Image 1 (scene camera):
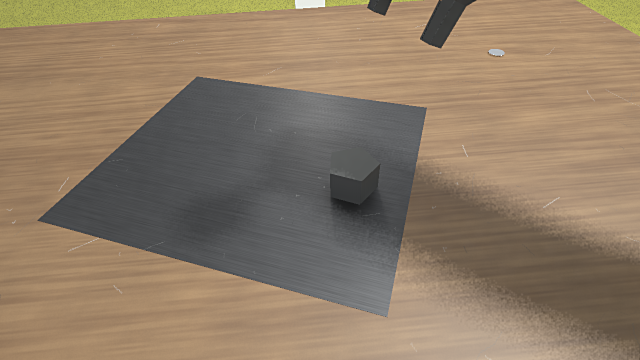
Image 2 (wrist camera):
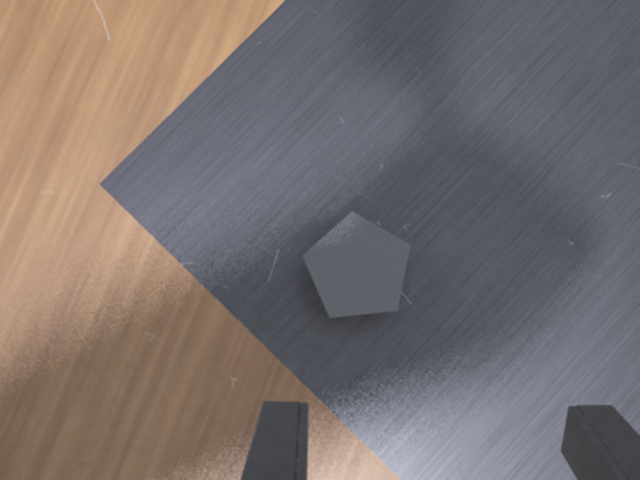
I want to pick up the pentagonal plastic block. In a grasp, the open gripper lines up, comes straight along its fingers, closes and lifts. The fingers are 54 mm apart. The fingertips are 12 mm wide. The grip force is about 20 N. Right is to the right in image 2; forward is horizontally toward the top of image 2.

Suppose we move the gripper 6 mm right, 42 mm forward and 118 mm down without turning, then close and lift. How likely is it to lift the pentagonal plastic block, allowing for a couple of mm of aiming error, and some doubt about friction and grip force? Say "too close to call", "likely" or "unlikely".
unlikely

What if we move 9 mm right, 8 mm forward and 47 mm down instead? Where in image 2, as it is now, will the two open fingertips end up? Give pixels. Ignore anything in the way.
(343, 364) and (527, 367)

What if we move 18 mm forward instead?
(308, 338) and (559, 341)
